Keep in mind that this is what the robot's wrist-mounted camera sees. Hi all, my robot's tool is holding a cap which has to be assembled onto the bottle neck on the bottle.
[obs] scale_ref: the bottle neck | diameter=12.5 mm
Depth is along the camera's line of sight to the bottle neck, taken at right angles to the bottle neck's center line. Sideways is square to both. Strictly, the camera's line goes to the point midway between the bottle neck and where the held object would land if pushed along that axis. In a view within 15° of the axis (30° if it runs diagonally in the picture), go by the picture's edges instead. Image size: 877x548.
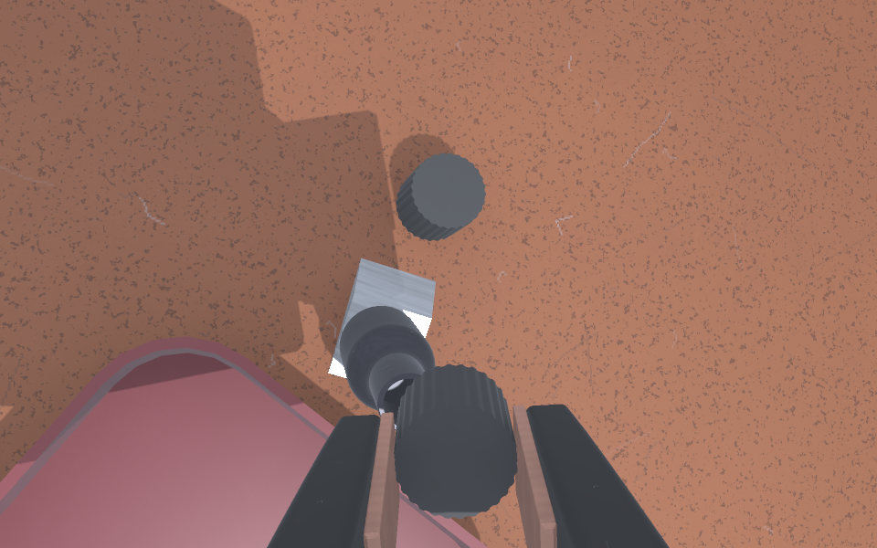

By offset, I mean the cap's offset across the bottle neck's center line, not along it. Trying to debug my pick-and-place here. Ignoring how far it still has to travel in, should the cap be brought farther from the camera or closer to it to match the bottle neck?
Farther
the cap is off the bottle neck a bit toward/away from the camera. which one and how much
toward, 0.7 mm
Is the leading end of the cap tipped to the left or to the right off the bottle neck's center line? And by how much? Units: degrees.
Right, 11°
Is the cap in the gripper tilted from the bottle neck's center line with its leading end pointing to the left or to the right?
Right
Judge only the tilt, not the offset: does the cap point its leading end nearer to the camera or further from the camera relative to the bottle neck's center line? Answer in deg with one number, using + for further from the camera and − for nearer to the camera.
0
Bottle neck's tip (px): x=408, y=403
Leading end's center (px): x=453, y=416
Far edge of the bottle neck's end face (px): x=422, y=428
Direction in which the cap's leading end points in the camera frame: [-0.01, -0.24, 0.97]
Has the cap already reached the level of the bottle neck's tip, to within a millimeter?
No
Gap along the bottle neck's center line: 2.01 cm
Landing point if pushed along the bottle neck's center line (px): x=433, y=385
